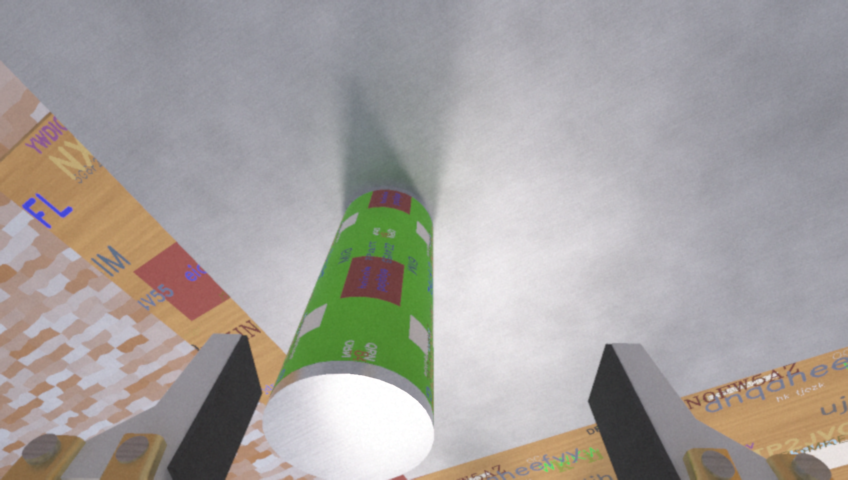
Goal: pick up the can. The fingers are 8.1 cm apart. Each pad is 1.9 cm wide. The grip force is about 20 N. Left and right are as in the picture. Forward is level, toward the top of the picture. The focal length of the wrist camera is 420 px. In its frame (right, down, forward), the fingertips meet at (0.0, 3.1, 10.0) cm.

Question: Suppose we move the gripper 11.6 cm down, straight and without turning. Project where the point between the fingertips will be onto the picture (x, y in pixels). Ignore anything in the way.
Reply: (429, 181)

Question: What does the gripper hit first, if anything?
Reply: The can

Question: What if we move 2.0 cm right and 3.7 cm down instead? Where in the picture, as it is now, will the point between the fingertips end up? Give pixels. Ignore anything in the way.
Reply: (491, 279)

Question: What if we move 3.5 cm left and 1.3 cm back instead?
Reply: (288, 403)
